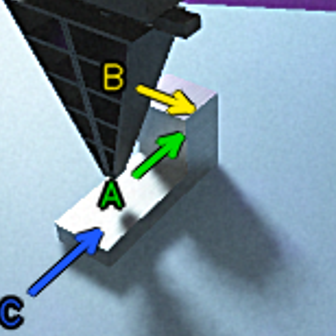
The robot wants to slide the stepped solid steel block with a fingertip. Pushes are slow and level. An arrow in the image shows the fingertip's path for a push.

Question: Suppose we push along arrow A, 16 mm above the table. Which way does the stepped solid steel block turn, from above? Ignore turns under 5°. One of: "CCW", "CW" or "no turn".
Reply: no turn
